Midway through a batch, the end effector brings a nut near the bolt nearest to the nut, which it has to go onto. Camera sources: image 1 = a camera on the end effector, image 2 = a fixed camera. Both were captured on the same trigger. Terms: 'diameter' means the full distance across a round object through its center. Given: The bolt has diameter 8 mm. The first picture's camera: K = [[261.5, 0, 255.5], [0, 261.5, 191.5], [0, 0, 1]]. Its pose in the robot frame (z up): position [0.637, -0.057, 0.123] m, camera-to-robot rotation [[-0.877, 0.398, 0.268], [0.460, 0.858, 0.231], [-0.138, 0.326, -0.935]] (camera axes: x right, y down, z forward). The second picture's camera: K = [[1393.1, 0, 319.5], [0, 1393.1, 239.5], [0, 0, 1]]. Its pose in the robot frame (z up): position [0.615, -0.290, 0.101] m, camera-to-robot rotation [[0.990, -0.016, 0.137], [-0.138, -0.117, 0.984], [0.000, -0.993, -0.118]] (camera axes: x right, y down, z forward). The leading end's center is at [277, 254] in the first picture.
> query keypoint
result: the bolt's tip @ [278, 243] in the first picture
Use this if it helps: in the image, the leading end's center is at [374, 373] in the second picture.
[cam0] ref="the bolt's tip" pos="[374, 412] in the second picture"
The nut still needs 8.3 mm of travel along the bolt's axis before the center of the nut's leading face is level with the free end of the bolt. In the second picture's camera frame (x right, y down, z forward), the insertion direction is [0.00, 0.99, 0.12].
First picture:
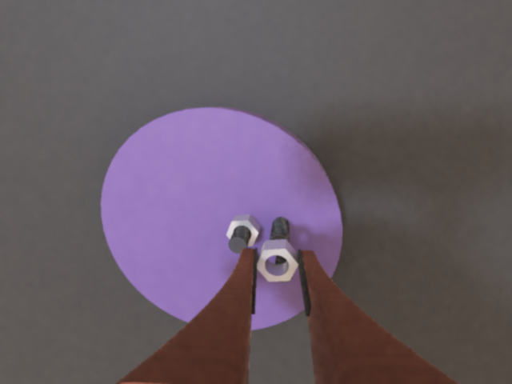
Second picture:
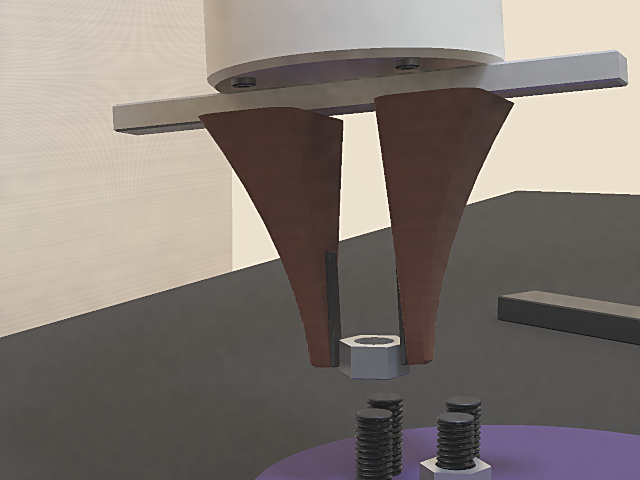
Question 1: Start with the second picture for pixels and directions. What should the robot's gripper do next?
It's lined up and straight, so guide it straight on.
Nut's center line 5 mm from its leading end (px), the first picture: [277, 262]
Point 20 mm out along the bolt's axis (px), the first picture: [275, 274]
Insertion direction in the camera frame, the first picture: [0.14, -0.33, 0.94]
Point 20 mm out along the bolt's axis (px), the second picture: [374, 317]
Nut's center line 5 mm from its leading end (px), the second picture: [374, 349]
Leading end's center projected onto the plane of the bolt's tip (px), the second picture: [374, 412]
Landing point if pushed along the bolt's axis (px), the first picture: [278, 243]
